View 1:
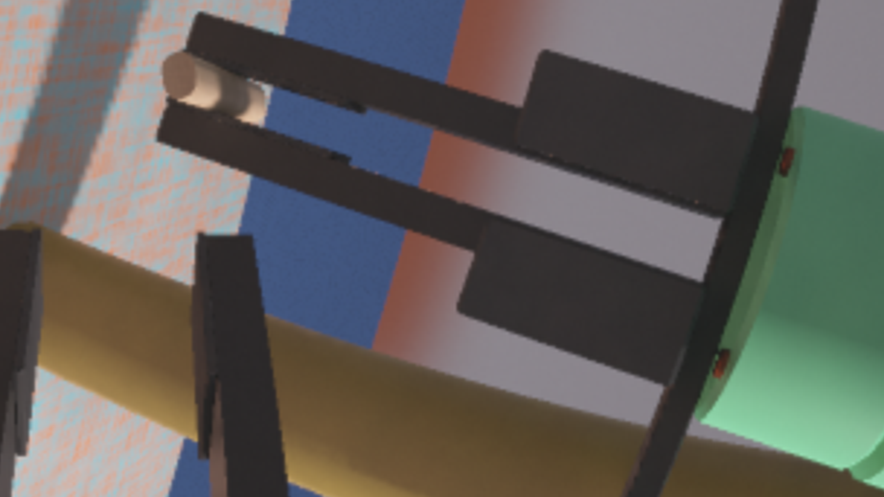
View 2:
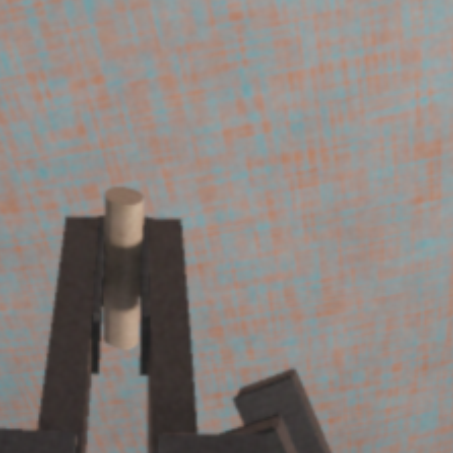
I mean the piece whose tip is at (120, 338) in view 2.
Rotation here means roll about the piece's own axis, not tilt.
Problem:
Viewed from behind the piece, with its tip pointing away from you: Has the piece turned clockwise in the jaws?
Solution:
Yes
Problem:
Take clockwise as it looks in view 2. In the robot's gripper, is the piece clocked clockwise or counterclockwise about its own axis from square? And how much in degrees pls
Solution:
Clockwise, 28°
